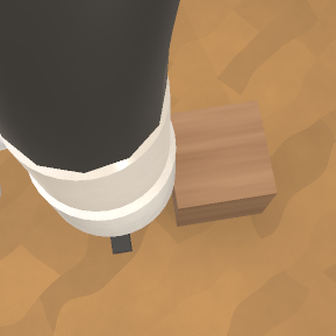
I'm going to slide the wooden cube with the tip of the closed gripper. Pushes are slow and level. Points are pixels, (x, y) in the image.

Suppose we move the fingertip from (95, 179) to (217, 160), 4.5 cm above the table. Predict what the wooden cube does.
It slides along with almost no turn.
